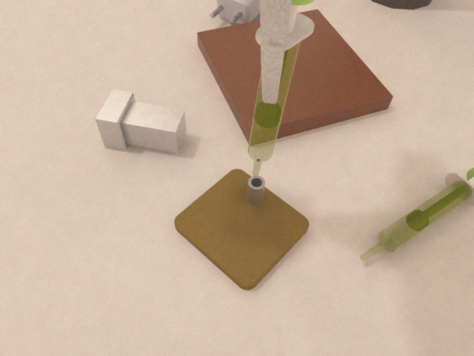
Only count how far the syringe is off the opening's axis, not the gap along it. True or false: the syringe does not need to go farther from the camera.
False

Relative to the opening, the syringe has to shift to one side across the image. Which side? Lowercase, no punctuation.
right

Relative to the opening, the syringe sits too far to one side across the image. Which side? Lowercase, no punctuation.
left

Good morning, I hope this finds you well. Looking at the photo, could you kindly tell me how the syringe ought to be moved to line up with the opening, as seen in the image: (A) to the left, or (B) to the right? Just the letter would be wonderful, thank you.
B

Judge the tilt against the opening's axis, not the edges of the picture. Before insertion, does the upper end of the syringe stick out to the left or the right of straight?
right

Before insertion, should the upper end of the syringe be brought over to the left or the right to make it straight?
left

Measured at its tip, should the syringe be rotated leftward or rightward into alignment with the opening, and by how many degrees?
Rightward, 3°
